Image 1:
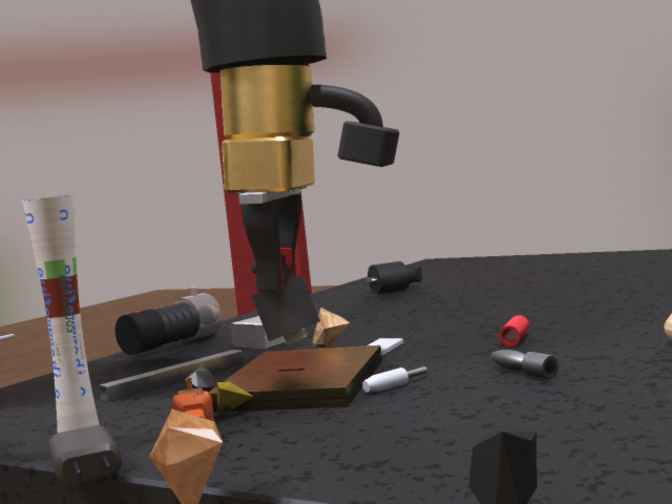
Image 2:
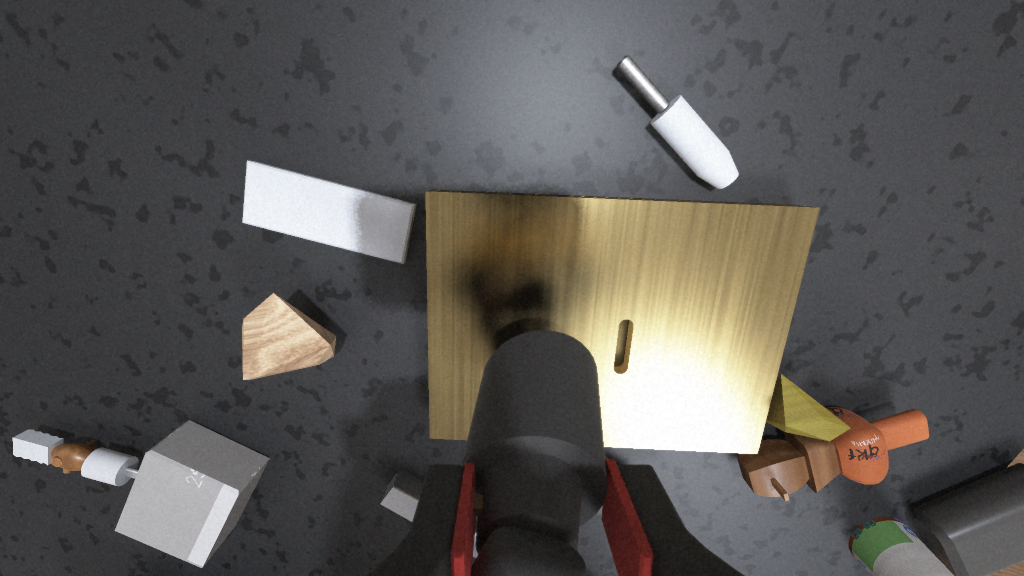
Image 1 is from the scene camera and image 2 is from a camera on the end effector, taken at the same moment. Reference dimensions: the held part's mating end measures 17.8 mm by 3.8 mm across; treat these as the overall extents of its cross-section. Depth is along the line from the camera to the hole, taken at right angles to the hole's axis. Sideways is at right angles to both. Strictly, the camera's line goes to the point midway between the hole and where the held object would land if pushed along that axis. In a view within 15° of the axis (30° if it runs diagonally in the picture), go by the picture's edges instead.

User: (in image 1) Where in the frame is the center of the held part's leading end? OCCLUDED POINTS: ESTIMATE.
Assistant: (297, 339)

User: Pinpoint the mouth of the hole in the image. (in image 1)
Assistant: (291, 369)

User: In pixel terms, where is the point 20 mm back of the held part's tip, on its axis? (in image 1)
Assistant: (286, 310)

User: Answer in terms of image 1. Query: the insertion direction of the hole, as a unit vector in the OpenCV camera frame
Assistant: [0.10, 0.99, 0.09]

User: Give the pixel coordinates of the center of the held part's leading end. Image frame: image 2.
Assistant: (539, 368)

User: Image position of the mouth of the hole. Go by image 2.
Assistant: (623, 347)

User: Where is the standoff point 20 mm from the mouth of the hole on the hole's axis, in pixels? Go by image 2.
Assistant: (642, 378)

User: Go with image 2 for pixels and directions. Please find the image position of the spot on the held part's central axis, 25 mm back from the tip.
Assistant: (533, 443)

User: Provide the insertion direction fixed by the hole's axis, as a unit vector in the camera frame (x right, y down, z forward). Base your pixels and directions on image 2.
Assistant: [0.02, -0.29, 0.96]

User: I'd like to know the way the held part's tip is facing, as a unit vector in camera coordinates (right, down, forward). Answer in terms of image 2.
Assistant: [0.12, -0.55, 0.83]

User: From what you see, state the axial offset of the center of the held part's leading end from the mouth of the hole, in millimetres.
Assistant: 13 mm

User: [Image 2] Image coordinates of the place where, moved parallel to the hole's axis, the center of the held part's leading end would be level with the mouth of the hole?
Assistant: (537, 349)

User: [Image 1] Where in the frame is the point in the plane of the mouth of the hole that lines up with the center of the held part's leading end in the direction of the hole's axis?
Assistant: (300, 360)

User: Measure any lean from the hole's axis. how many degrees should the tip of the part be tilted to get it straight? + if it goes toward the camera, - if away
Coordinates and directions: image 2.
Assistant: -14°

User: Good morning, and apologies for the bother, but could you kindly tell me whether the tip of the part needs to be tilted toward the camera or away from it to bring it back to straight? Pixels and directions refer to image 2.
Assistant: Away

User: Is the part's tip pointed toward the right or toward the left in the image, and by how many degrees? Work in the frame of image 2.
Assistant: Toward the right, 11°

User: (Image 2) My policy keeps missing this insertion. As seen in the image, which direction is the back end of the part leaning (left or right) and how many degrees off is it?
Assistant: Left, 11 degrees

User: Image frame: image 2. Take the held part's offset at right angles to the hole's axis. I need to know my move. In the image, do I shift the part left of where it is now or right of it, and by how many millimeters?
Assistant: Right of it, 25 mm

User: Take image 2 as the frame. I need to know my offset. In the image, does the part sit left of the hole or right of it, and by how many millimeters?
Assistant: Left of it, 25 mm

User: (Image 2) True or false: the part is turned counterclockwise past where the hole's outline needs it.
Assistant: False

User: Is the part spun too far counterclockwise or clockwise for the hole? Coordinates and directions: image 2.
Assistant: Clockwise

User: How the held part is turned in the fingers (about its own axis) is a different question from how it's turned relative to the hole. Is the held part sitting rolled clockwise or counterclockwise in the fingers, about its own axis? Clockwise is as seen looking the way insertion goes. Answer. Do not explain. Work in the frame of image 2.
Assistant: Clockwise
